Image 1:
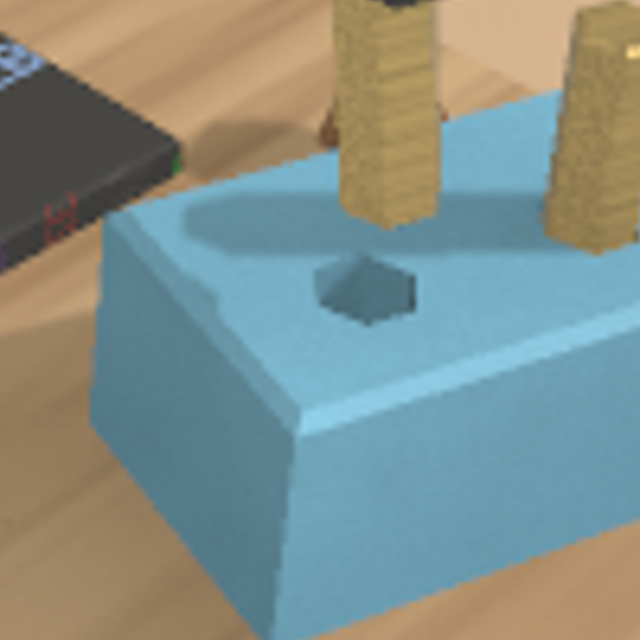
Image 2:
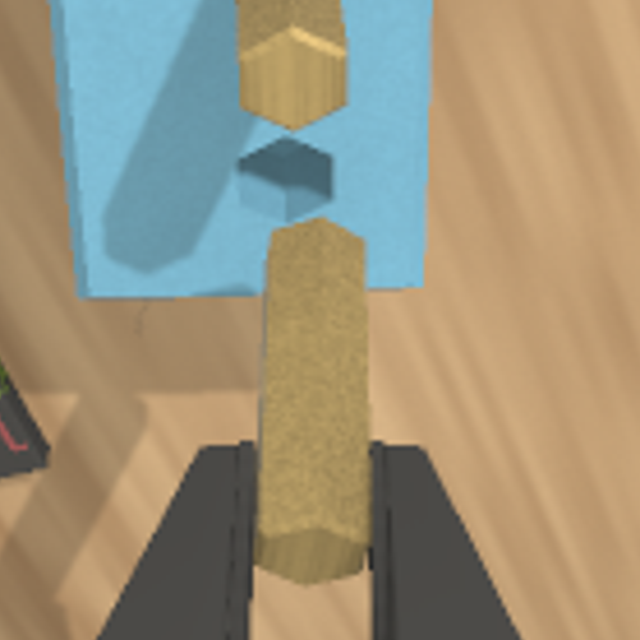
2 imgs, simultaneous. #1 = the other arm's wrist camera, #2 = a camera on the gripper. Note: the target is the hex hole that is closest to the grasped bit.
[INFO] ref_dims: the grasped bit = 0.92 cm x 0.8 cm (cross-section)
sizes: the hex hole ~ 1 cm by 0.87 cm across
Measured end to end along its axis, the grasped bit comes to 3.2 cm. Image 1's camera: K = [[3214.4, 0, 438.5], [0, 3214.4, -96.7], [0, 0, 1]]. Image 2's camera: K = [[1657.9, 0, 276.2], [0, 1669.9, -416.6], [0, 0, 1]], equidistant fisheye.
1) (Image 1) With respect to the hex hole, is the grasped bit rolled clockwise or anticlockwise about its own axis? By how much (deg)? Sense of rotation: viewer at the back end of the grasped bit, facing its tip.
8 degrees clockwise

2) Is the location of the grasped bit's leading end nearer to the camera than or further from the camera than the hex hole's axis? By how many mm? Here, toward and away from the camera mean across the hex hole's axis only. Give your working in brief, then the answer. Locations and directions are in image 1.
Image 1: tip at (391,201), hex hole at (365,289)
Image 2: tip at (314,250), hex hole at (286,180)
Let g be the gap along the axis, d the offset away from image 1's camera, and s the offset to the right in image 1
s ≈ 1.2 mm
In image 1 it looks 7.5 mm out along the axis: 0.8 g + 0.6 d = 7.5
In image 2 it looks 6.2 mm out along the axis: 0.58 g - 0.51 d - 0.63 s = 6.2
Solving: g = 10.6 mm, d = -1.6 mm
So: 1.6 mm nearer

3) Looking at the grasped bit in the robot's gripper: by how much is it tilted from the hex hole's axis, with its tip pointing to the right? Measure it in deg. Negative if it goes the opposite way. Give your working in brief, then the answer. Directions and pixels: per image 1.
Tip at (391,201)
10 mm back along its center line: (388,102)
If it were straight, that would be at (404,102)
The difference has a component of 16.1 px to the left
At about 12.2 px/mm, that's 16.1 / 12.2 = 1.3 mm
Its back end leans asin(1.3 / 10) = 7° that way, so its tip points to the right
So: 7

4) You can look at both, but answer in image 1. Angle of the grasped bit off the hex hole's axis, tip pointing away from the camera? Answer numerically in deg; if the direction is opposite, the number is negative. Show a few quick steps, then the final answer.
Tip at (391,201)
10 mm back along its center line: (388,102)
If it were straight, that would be at (404,102)
The difference has a component of 1.0 px nearer to the camera
At about 6.81 px/mm, that's 1.0 / 6.81 = 0.1 mm
Its back end leans asin(0.1 / 10) = 1° that way, so its tip points further from the camera
So: 1

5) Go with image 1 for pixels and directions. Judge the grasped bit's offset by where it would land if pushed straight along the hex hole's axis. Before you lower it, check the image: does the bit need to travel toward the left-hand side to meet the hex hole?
Yes

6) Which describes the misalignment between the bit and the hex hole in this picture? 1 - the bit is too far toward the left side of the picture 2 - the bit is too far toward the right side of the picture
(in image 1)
2
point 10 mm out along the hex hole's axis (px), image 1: (377,194)
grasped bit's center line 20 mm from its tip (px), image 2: (312,429)
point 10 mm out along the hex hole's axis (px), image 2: (291,247)
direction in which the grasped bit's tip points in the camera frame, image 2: [0.02, -0.37, 0.93]
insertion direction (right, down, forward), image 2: [-0.04, -0.26, 0.97]
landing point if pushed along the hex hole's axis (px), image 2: (307,179)
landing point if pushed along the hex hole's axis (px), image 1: (378,301)
